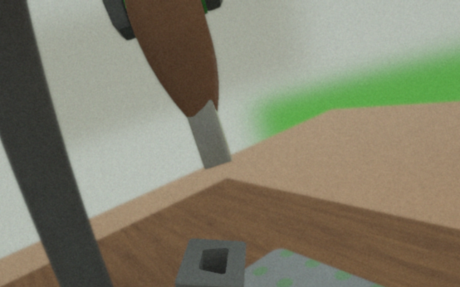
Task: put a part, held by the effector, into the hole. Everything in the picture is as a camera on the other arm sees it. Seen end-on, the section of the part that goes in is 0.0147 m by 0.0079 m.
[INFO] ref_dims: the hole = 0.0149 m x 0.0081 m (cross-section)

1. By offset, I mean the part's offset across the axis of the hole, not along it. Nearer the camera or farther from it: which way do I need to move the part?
Nearer the camera.
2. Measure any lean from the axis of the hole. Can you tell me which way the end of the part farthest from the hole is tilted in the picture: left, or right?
Left
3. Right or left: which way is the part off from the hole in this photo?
It's off to the right.
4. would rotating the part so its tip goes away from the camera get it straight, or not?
yes
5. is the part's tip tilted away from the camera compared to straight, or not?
no
